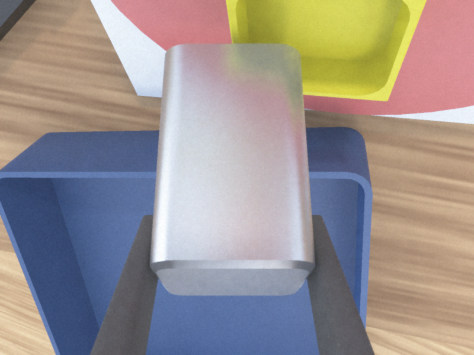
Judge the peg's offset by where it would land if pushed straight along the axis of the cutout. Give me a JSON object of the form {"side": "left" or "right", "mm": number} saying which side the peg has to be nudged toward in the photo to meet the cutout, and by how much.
{"side": "right", "mm": 18.0}

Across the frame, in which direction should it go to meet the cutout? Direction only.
right

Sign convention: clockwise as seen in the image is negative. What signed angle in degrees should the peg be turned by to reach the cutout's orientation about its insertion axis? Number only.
5

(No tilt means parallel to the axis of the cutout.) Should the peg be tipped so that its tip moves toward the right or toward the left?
Its tip should move toward the right.

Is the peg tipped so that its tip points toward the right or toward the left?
Its tip points toward the left.

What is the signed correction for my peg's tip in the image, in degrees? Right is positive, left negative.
9°

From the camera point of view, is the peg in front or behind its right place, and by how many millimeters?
Behind, 13.1 mm

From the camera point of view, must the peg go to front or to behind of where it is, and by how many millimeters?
To front, 13.1 mm

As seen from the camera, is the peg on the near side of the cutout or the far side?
far
